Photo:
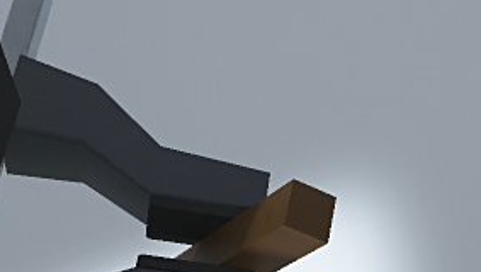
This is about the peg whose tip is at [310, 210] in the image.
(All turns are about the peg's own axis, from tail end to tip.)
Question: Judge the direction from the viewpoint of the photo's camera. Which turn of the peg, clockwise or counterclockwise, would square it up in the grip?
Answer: counterclockwise

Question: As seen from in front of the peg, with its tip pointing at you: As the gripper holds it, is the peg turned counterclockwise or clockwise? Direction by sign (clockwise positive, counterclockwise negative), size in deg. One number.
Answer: 5
